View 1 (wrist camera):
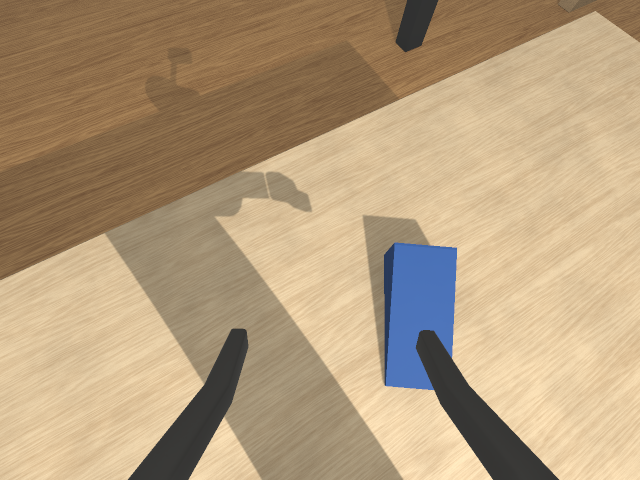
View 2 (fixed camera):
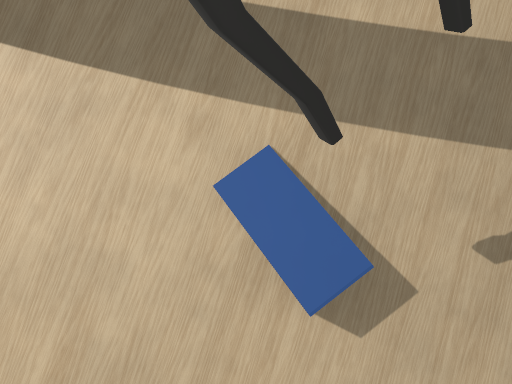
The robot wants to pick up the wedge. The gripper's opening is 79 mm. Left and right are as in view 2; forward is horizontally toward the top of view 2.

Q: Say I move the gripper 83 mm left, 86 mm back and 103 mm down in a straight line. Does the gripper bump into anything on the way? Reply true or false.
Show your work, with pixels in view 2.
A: Path of the gripper's tip: [395, 80] to [235, 254]
Height above the table: 106 mm to 2 mm
After 134 mm, a finger hits the wedge at [293, 191].
Answer: true
